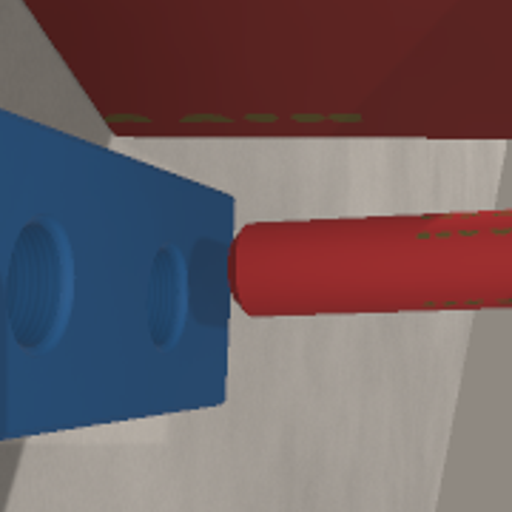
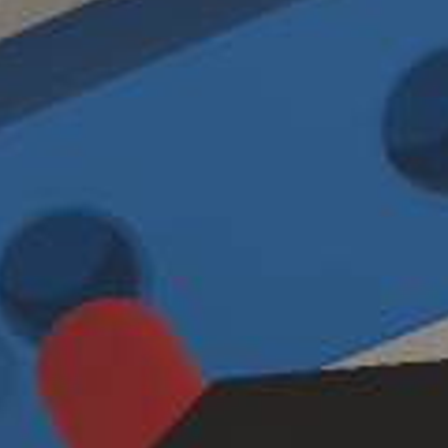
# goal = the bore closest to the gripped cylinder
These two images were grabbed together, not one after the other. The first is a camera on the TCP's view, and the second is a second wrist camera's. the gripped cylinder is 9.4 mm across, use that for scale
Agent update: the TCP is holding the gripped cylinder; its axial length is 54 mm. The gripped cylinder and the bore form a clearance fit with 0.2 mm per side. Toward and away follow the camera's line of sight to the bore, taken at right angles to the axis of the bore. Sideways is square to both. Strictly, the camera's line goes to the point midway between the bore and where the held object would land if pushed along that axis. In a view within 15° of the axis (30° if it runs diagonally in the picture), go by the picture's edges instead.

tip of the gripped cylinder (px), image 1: x=239, y=270
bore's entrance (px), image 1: x=168, y=297
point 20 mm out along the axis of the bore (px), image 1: x=361, y=303
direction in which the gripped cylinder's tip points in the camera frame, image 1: [-0.98, 0.05, 0.21]
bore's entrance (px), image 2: x=68, y=287
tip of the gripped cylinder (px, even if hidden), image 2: x=102, y=359
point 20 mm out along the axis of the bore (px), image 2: x=116, y=387
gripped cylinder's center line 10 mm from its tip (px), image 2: x=137, y=419
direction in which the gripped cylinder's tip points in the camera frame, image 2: [-0.09, -0.45, 0.89]
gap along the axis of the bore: 7.4 mm
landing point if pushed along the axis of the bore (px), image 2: x=85, y=324
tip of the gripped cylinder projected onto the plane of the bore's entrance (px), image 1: x=169, y=268
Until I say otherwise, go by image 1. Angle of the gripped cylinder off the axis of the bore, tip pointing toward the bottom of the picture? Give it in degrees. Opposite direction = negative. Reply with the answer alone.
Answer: 3.7
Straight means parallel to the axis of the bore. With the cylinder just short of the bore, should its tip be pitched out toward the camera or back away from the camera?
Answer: Out toward the camera
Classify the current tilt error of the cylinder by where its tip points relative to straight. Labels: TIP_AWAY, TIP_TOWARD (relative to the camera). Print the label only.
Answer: TIP_AWAY
